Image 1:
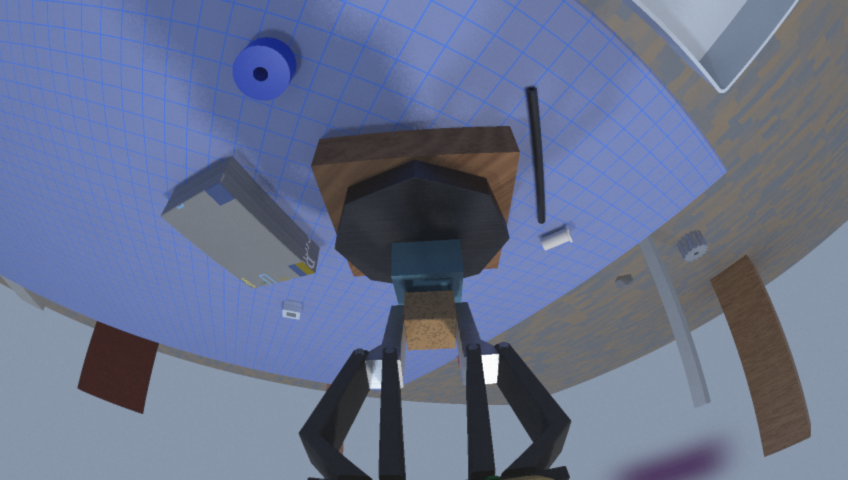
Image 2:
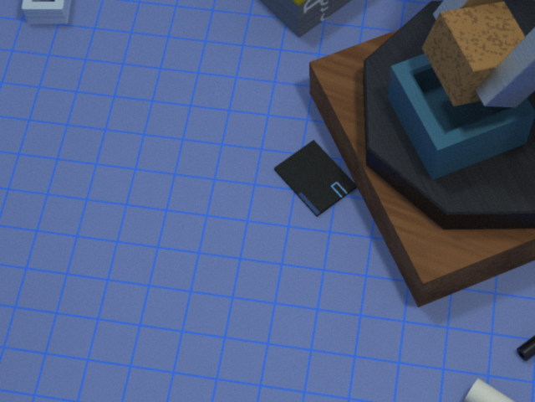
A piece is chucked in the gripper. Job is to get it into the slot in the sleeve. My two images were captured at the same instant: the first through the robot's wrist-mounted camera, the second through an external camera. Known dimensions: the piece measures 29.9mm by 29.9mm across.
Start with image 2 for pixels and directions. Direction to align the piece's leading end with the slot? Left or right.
left

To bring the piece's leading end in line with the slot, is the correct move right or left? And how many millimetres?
1.1 mm left

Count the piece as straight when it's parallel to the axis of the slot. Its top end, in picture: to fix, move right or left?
left

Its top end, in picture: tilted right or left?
right

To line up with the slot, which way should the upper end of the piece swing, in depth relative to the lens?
Toward the lens

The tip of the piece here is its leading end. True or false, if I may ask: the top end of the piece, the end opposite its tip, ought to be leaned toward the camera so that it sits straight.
True

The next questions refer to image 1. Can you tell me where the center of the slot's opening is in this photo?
(428, 291)

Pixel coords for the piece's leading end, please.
(429, 307)

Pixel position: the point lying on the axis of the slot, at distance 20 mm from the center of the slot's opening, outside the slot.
(430, 319)

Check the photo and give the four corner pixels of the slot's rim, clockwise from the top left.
(403, 281), (452, 278), (451, 301), (408, 303)

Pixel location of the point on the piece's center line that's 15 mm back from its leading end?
(430, 325)

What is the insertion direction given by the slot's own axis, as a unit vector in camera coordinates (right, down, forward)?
[-0.03, -0.79, 0.61]

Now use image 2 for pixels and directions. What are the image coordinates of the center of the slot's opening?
(462, 88)

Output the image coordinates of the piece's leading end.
(468, 71)

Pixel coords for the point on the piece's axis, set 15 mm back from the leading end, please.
(482, 47)

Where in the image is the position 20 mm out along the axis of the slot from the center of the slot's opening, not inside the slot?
(468, 61)

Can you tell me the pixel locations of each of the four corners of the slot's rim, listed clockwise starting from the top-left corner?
(412, 73), (478, 48), (512, 105), (445, 130)

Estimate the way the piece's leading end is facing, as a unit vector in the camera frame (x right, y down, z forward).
[-0.21, 0.53, 0.82]

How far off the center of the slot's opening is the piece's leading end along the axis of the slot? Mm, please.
12.3 mm

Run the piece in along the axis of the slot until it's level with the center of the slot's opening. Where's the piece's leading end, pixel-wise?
(465, 87)

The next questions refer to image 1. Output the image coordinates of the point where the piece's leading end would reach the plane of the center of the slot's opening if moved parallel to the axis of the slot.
(428, 290)
